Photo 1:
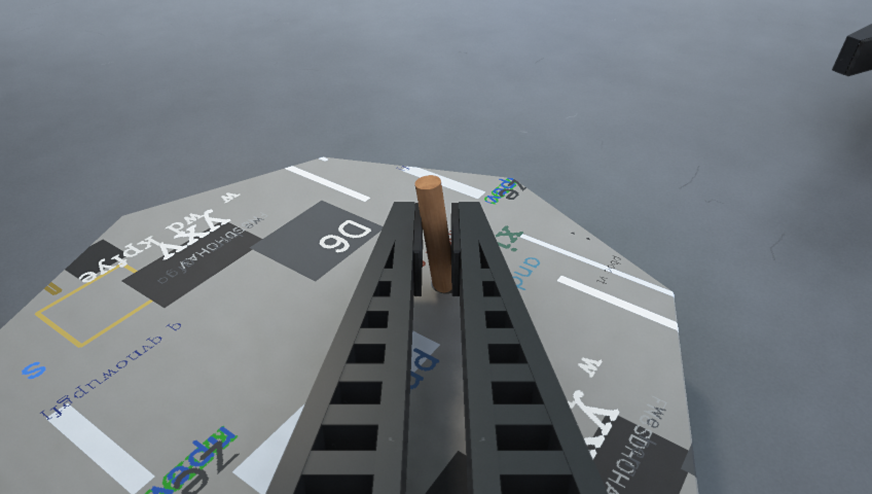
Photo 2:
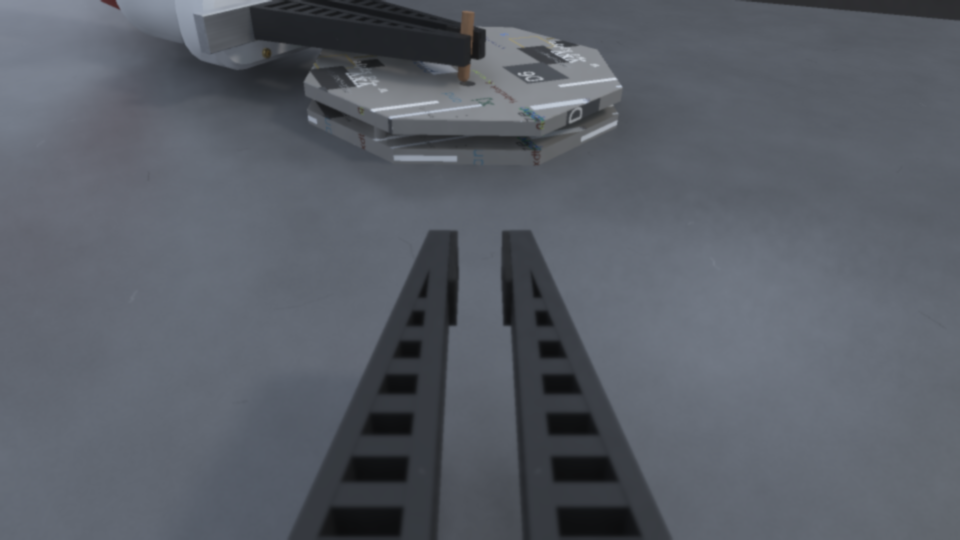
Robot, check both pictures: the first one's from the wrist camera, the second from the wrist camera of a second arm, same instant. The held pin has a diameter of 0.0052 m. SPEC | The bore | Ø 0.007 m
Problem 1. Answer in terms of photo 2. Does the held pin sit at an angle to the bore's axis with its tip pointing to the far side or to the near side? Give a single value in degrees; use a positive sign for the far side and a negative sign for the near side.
-6
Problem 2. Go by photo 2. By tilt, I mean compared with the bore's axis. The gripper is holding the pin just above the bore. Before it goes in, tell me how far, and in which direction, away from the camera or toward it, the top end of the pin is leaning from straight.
6 degrees, away from the camera
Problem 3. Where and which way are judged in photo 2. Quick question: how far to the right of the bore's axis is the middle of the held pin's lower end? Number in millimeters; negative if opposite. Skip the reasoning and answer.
-2.0
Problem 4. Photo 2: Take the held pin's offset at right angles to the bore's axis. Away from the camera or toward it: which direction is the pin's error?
Away from the camera.
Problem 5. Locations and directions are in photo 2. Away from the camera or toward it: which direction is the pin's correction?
Toward the camera.
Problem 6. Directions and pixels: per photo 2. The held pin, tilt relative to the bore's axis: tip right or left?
left
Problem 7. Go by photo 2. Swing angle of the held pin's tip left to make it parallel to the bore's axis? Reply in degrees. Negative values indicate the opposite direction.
-3
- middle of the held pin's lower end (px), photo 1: (445, 289)
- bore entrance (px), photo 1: (446, 283)
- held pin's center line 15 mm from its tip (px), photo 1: (436, 236)
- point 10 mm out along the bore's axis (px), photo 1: (446, 248)
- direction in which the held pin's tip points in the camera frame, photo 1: [0.13, 0.79, 0.61]
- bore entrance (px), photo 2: (467, 83)
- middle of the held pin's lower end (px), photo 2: (463, 81)
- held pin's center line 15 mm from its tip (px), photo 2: (465, 45)
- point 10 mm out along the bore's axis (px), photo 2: (468, 60)
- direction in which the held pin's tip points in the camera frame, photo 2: [-0.09, 0.88, 0.47]
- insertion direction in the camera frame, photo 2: [-0.03, 0.82, 0.57]
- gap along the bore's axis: 0.4 mm
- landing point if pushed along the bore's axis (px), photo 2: (463, 82)
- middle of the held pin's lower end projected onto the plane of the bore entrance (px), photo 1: (445, 290)
